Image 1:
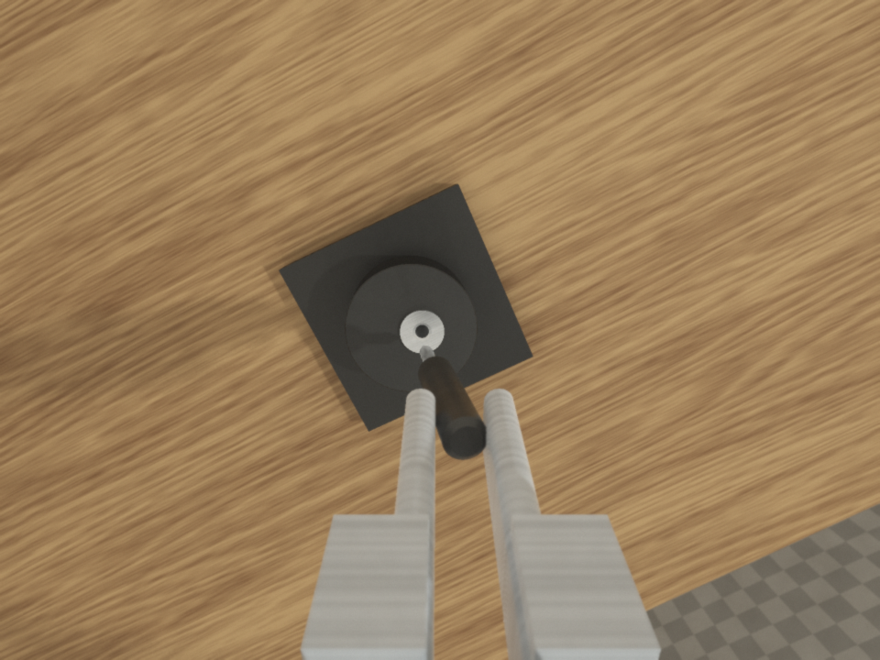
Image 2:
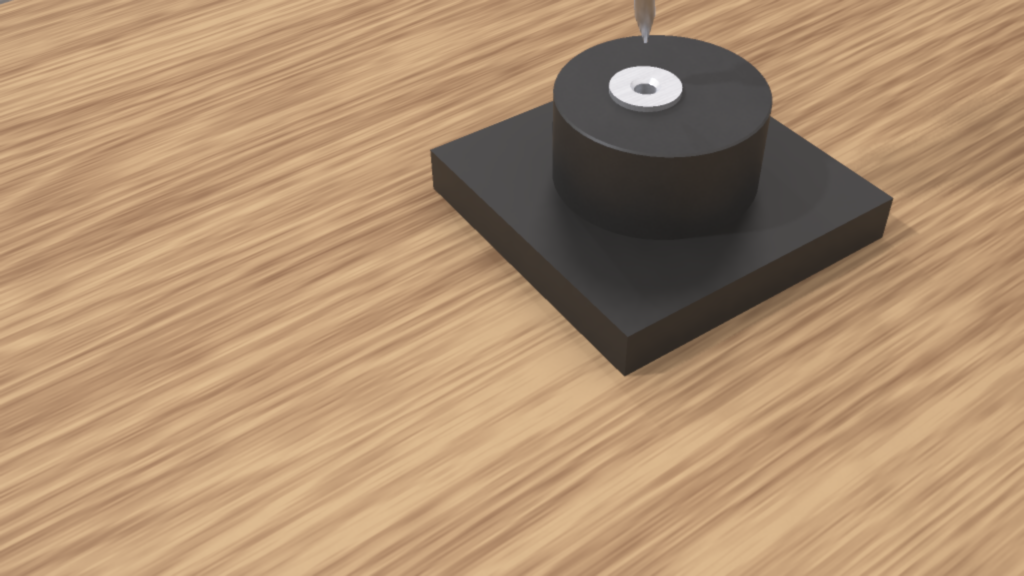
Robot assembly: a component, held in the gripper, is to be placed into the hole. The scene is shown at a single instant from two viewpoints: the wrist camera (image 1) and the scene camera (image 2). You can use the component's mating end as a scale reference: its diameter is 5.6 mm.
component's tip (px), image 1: (423, 346)
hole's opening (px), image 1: (422, 332)
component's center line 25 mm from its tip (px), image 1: (431, 364)
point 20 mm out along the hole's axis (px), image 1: (423, 345)
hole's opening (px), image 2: (645, 85)
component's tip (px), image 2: (645, 42)
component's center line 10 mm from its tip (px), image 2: (644, 9)
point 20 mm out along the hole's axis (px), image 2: (650, 22)
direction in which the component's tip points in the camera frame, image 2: [0.11, 0.71, 0.70]
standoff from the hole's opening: 12.3 mm
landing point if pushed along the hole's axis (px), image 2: (642, 80)
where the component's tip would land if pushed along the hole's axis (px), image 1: (422, 338)

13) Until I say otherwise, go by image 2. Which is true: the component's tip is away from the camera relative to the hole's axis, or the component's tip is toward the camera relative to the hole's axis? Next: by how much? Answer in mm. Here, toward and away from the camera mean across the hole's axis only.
away, 2.8 mm

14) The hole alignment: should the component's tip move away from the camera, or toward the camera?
toward

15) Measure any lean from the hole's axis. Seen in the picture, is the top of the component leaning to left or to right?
left

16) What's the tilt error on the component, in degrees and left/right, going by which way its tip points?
5° right

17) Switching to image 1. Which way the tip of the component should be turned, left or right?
It should be turned to the right.

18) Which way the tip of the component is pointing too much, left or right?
It points too much to the left.
